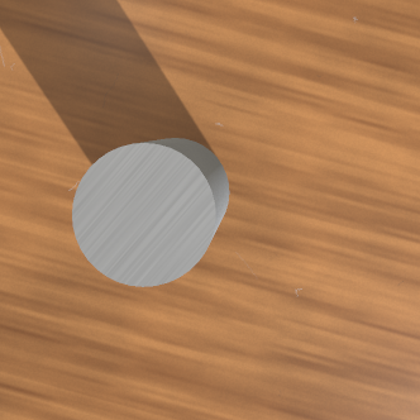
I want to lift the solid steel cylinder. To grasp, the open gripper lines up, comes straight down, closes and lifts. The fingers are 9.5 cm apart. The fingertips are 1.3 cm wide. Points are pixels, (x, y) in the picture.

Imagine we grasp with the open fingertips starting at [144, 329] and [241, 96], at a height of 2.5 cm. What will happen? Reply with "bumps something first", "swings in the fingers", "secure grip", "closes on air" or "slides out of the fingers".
secure grip
